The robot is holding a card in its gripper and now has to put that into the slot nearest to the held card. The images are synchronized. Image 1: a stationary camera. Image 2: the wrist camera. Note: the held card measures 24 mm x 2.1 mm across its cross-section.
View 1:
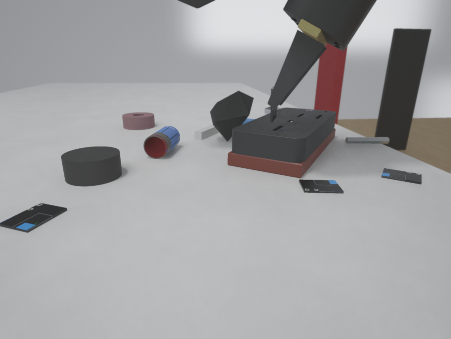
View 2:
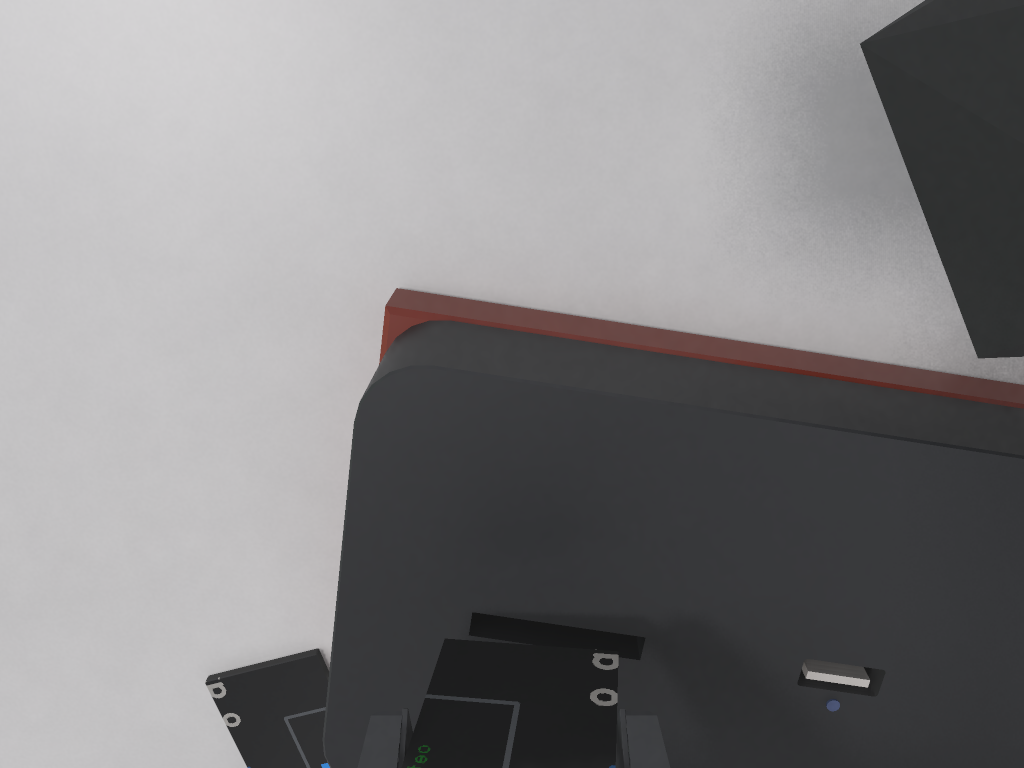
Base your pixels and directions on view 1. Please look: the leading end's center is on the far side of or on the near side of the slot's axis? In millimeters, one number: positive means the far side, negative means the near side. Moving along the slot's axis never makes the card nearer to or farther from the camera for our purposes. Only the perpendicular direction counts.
-3
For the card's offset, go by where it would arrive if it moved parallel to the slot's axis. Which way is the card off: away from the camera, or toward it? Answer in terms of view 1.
toward
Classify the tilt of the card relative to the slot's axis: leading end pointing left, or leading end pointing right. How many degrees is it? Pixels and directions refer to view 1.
2 degrees right
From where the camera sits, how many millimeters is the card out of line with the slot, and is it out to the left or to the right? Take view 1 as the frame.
5 mm, to the left
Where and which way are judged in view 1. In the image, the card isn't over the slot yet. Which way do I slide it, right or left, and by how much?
Right, 5 mm
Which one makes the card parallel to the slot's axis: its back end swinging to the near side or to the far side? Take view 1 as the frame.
Far side
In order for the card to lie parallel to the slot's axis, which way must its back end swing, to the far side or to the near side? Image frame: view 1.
Far side
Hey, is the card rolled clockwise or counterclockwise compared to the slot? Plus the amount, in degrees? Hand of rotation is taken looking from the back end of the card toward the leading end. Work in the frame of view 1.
9 degrees counterclockwise
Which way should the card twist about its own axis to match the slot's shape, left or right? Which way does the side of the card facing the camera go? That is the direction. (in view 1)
Left
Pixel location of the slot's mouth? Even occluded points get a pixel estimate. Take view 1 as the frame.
(278, 128)
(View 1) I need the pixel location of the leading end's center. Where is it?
(273, 119)
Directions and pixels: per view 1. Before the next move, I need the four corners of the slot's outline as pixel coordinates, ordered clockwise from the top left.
(271, 130), (280, 125), (284, 125), (275, 130)
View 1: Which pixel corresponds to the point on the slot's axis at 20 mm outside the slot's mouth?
(279, 108)
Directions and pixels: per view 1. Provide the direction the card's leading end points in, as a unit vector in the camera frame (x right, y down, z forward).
[0.04, 0.91, 0.42]
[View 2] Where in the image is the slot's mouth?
(556, 636)
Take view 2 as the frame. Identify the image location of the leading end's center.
(530, 650)
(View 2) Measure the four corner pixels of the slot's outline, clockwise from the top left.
(472, 612), (645, 637), (640, 660), (468, 635)
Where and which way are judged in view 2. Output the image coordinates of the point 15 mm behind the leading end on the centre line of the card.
(517, 722)
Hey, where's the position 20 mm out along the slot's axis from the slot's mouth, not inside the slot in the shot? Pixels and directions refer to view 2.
(559, 728)
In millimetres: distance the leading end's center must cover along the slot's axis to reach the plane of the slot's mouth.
9 mm
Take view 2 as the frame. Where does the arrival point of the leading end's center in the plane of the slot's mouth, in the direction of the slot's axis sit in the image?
(531, 611)
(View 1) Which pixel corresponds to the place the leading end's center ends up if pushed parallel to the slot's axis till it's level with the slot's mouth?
(273, 128)
